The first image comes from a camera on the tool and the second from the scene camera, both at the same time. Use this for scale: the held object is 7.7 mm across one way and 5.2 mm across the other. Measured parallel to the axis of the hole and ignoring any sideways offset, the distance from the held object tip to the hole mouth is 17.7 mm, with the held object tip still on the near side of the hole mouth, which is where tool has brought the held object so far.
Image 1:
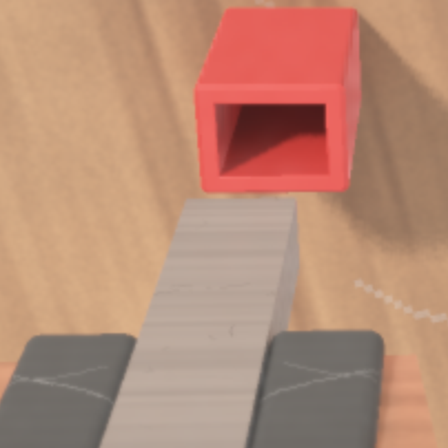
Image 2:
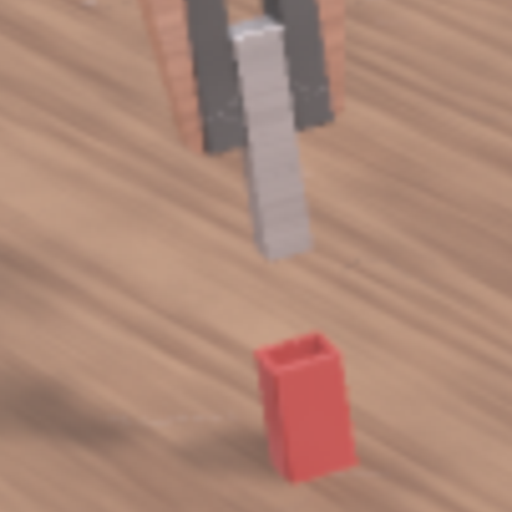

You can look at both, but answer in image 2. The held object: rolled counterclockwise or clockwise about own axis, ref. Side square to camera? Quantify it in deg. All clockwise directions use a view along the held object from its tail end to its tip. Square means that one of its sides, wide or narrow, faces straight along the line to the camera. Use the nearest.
Hard to tell from this view: somewhere between 0° and 49° counterclockwise. A closer look or another angle would help.

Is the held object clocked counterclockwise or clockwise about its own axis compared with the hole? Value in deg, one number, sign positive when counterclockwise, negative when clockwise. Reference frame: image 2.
0

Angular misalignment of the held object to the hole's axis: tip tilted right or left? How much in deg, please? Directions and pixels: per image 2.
0°
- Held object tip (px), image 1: [244, 230]
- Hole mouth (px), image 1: [272, 140]
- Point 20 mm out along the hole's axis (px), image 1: [245, 244]
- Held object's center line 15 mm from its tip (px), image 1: [218, 326]
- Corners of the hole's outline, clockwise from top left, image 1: [214, 104], [325, 103], [328, 176], [219, 177]
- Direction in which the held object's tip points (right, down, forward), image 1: [-0.08, -0.41, 0.91]
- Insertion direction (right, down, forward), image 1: [-0.08, -0.41, 0.91]
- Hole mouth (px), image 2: [297, 350]
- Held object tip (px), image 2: [284, 250]
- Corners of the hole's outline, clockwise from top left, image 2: [264, 350], [315, 335], [329, 350], [279, 365]
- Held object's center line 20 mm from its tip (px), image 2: [267, 135]
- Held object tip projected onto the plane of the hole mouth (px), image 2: [299, 349]
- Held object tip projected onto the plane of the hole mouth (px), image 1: [267, 140]
